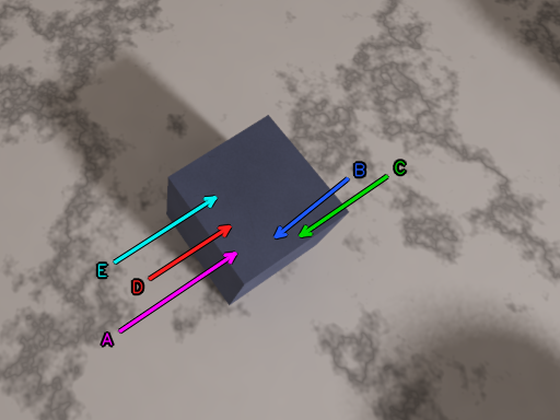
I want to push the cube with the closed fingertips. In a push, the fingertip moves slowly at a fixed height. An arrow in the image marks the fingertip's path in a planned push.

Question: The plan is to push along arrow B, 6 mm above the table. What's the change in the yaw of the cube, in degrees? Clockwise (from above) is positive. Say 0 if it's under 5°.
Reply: 34
